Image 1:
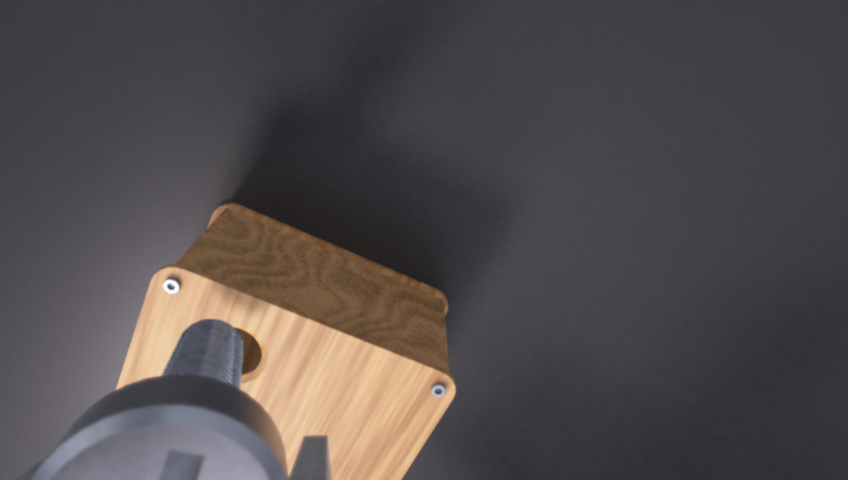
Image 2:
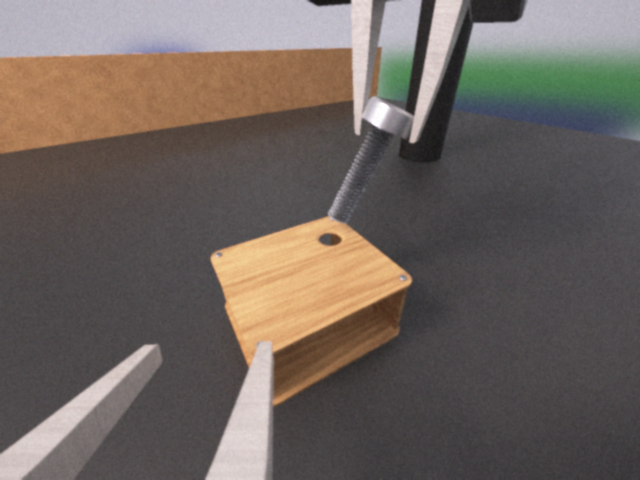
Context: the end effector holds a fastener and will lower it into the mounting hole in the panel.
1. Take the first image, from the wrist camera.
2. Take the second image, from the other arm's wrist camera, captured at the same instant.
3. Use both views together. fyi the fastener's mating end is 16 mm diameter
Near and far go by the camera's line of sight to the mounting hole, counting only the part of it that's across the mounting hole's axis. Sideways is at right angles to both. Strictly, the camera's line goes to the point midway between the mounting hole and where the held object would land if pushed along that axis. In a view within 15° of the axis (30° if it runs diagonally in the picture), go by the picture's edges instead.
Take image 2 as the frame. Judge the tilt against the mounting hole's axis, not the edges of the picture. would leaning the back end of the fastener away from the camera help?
no
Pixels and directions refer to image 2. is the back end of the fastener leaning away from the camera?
yes
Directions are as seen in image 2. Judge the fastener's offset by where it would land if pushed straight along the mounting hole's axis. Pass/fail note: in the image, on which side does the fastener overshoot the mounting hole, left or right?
Right
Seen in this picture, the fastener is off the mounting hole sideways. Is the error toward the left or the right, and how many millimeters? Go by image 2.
Toward the right, 5 mm
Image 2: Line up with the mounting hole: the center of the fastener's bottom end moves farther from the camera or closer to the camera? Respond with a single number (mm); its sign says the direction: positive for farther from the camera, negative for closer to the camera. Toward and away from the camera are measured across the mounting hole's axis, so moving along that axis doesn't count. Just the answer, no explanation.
-9
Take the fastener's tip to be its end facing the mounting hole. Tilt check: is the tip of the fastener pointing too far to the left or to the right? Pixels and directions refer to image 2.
left
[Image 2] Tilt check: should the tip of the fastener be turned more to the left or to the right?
right
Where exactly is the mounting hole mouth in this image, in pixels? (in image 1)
[230, 353]
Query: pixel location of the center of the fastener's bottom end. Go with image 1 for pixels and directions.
[210, 348]
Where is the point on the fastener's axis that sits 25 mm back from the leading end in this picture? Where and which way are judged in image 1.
[200, 382]
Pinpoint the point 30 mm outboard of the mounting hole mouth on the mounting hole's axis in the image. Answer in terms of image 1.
[189, 433]
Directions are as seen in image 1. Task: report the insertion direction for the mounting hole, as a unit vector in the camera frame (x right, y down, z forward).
[0.01, -0.41, 0.91]
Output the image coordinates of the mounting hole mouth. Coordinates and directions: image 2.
[330, 237]
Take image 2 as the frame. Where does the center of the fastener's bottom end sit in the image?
[337, 218]
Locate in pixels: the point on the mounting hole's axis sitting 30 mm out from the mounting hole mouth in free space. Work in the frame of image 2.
[330, 199]
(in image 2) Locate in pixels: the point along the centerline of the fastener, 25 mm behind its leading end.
[353, 186]
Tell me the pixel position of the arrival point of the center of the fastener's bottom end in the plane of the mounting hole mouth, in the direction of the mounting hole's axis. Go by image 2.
[337, 231]
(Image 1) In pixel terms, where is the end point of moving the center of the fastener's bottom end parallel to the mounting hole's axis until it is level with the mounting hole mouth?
[225, 323]
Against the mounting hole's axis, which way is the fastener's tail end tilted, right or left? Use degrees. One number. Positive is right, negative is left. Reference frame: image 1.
5
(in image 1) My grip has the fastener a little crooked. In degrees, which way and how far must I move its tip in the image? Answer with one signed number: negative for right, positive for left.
-5°
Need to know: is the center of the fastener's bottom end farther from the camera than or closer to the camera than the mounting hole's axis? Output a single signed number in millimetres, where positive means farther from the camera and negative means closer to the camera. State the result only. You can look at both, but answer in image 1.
-8
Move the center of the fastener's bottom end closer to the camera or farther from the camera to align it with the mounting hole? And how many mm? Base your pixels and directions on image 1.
8 mm farther
